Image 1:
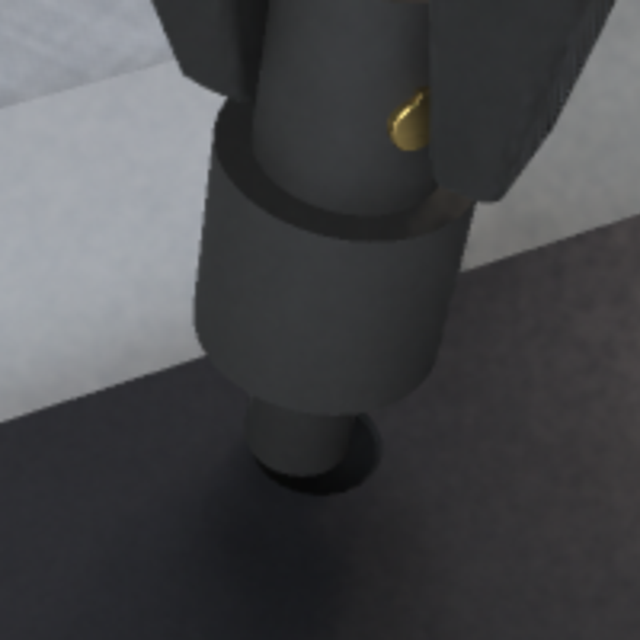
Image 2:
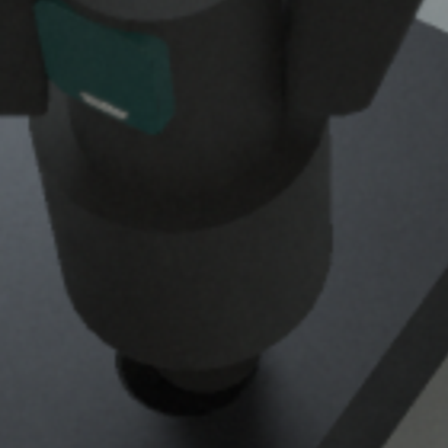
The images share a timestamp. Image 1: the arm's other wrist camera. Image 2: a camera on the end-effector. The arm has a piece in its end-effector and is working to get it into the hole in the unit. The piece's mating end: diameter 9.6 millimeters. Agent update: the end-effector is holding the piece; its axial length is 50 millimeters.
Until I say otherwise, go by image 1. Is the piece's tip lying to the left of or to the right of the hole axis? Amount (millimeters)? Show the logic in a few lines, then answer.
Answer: Lower end at (296, 438), hole at (317, 444)
Gap along the axis ≈ 0.6 mm
Pushed straight in, it lands at (295, 442)
Its miss has a component of 21.2 px left
Scale that way ≈ 11.01 px/mm
Offset = 21.2 / 11.01 = 1.9 mm
So: 1.9 mm left
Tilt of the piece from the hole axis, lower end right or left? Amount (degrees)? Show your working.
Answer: Lower end at (296, 438)
30 mm back along its center line: (345, 169)
If it were straight, that would be at (315, 180)
The difference has a component of 29.3 px right
At about 12.83 px/mm, that's 29.3 / 12.83 = 2.3 mm
Its rear end leans asin(2.3 / 30) = 4° that way, so its lower end points left
So: 4 deg left
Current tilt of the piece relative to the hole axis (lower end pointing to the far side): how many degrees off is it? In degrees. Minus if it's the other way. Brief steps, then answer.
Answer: If it were straight, the piece would be seen about 41° from end-on
It's seen about 45° from end-on
Its rear end leans 45 - 41 = 4° to the far side, so its lower end points to the near side
So: -4
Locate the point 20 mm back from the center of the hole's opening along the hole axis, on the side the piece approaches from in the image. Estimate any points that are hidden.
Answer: (331, 282)
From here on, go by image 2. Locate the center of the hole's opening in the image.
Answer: (186, 357)
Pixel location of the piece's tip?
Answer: (206, 344)
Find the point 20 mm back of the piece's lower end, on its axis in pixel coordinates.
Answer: (190, 203)
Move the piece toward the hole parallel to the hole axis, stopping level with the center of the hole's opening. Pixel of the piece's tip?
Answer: (207, 348)
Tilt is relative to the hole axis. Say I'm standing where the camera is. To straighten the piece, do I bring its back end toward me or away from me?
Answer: Away
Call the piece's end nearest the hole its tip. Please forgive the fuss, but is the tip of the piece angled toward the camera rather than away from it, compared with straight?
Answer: No
